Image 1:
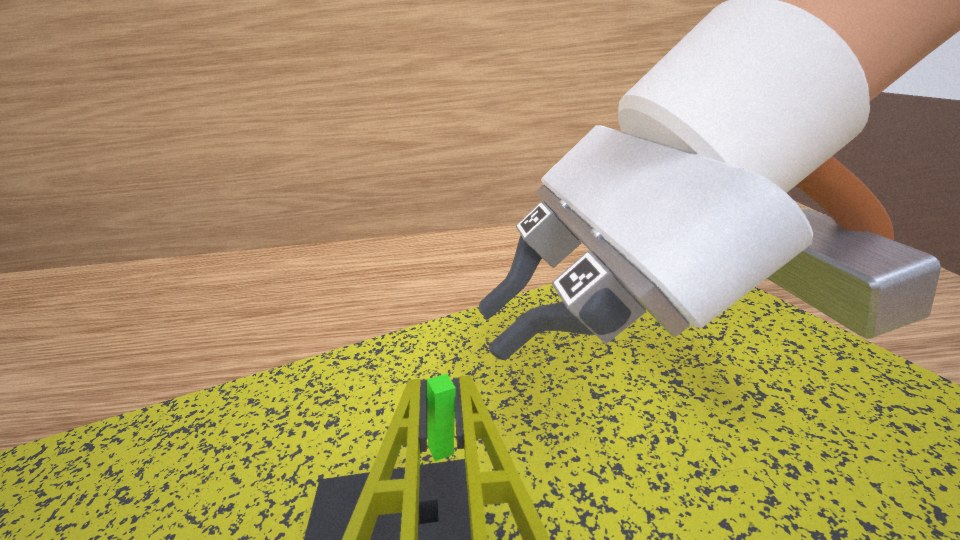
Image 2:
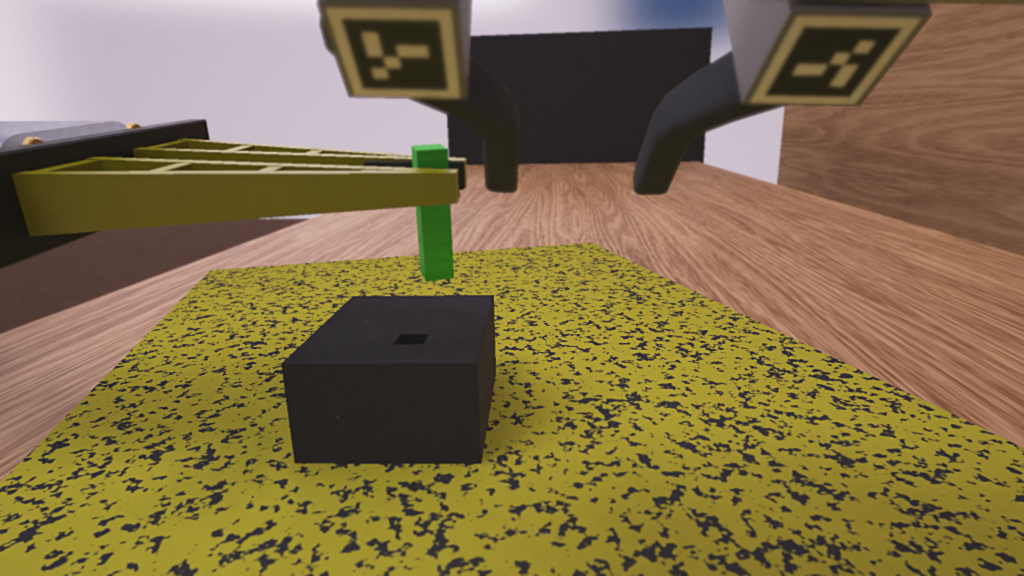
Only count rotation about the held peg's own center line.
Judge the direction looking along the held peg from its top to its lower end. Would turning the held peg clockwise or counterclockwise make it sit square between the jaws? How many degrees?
21° clockwise
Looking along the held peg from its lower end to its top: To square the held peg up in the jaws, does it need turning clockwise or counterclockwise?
counterclockwise
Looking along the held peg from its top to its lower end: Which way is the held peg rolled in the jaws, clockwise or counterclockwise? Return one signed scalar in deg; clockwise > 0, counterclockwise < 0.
-21
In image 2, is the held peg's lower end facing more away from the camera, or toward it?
away
